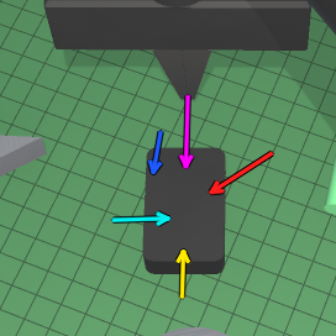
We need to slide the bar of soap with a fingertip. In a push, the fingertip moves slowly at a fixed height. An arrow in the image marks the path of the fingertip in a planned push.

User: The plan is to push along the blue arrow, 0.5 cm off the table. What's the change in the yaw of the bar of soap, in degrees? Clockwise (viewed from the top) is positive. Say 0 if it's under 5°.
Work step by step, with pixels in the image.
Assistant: The push goes from (160, 132) to (153, 172).
In the image, it goes mostly down.
The center of mass is at (185, 210).
The push's line passes left of the center of mass.
Pushing down, left of the center of mass, turns it counterclockwise.
Answer: -7
